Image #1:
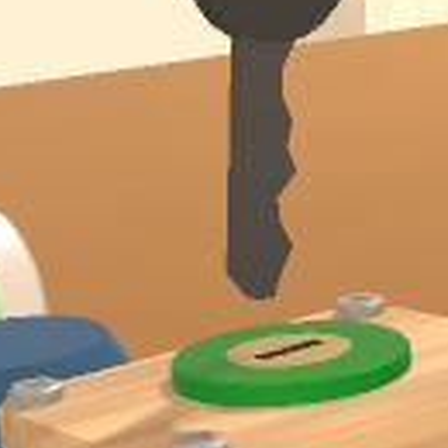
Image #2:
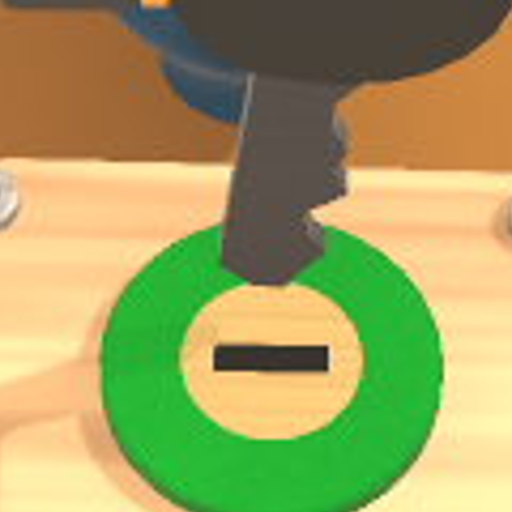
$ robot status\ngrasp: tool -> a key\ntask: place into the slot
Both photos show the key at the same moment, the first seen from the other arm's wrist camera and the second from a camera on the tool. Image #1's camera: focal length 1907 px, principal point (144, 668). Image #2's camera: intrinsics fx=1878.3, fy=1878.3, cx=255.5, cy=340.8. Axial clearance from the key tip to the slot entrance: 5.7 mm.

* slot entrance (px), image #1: (289, 349)
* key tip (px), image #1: (260, 297)
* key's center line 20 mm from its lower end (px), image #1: (265, 120)
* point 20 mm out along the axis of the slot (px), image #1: (275, 175)
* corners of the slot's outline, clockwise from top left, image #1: (250, 357), (314, 339), (327, 342), (263, 360)
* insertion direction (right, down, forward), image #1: [0.11, 0.91, 0.39]
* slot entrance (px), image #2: (271, 358)
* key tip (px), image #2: (268, 276)
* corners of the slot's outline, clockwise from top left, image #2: (214, 343), (329, 346), (328, 374), (213, 371)
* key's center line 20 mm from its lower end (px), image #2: (302, 136)
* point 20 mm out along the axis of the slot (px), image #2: (273, 224)
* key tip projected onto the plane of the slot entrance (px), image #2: (268, 312)
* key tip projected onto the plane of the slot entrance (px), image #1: (264, 345)

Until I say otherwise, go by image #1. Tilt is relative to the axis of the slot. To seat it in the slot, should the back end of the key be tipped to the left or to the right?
left

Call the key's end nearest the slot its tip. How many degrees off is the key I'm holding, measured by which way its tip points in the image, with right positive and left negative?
-6.2°

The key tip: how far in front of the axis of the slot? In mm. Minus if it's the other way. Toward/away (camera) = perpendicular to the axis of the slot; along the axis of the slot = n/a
-3.3

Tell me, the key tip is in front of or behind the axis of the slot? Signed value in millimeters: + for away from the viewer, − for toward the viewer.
3.3

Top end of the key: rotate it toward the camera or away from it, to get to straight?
Toward

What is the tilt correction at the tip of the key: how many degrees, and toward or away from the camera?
2.6° away from the camera

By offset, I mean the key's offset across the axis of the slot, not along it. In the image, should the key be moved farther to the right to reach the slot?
Yes

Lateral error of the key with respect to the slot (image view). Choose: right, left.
Left

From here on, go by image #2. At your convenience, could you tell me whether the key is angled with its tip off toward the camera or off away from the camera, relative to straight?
Away

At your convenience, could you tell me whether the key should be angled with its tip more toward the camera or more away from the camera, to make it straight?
Toward
